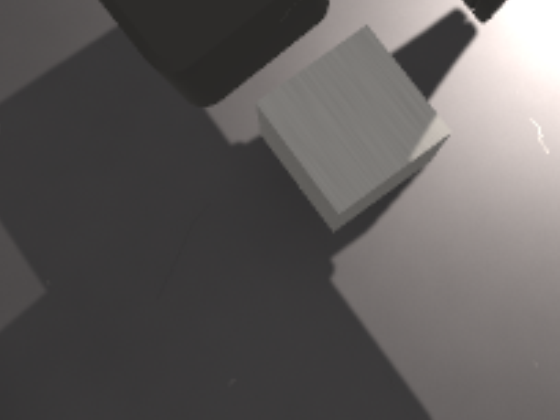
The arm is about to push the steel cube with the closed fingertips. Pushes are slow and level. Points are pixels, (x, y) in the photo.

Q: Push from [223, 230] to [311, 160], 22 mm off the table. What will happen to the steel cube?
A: It slides along with almost no turn.
